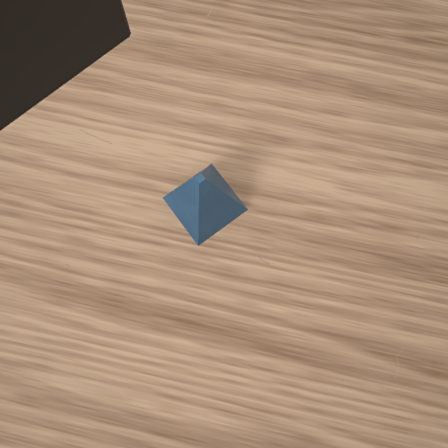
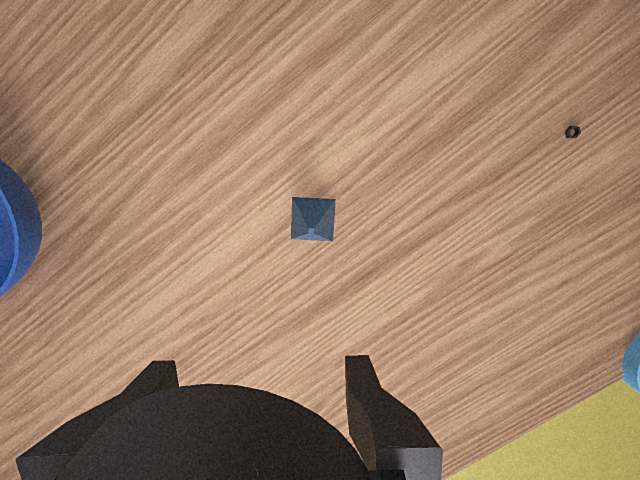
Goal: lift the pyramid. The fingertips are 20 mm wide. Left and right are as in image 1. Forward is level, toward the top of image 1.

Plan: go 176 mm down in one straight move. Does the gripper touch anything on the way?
No
